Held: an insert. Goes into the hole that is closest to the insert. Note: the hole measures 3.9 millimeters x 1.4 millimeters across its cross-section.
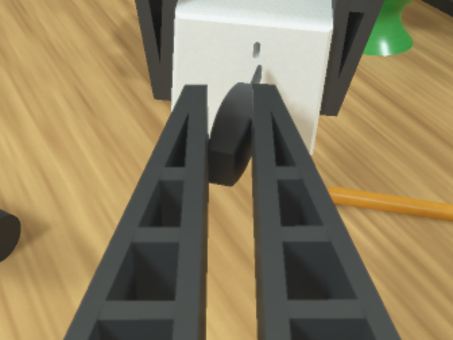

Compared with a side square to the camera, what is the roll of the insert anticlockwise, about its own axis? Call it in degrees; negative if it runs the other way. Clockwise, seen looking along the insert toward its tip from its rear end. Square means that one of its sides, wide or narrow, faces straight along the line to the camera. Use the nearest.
16.0

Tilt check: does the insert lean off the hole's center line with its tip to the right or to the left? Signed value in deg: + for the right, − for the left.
9.9

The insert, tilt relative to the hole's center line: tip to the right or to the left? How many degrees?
9.9° right

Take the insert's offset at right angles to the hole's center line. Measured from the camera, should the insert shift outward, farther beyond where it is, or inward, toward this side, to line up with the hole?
Inward

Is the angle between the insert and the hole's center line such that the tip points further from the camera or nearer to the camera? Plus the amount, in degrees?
0.6° further
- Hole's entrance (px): (256, 50)
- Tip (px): (259, 72)
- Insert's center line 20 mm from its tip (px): (236, 129)
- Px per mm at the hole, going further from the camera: 4.3
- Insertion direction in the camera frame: [0.07, -0.57, 0.82]
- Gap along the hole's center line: 2.3 mm
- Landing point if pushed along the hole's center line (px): (259, 65)
